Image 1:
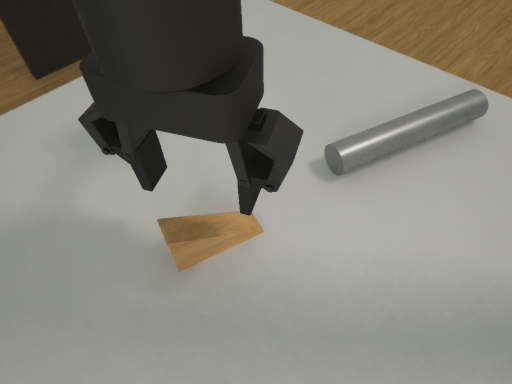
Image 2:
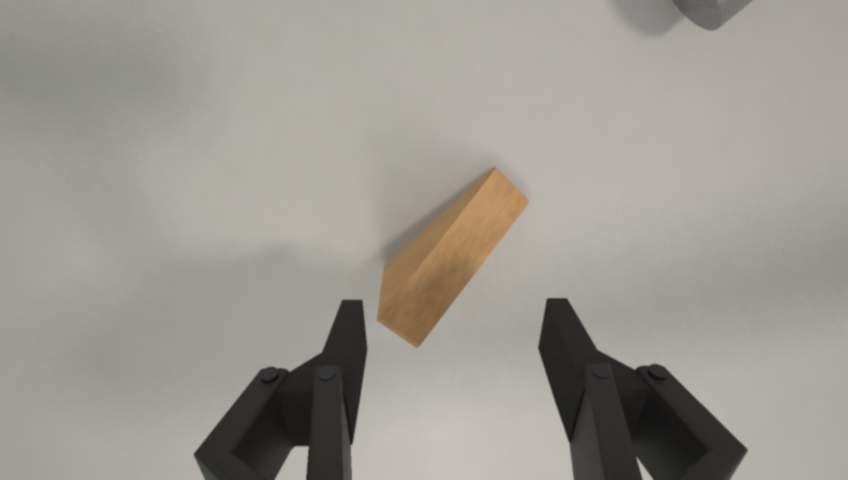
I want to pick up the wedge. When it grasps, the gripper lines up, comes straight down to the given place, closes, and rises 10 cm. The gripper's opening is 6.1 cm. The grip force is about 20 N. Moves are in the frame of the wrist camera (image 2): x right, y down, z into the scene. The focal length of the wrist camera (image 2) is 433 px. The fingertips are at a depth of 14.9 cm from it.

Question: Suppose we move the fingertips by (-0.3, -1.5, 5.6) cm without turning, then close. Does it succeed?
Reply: Yes

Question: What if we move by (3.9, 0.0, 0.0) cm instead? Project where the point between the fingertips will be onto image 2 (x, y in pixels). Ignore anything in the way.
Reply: (567, 325)

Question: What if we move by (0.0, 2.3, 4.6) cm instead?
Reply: (446, 357)

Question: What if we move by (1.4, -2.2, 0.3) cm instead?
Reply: (493, 262)

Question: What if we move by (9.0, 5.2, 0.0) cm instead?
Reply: (714, 475)
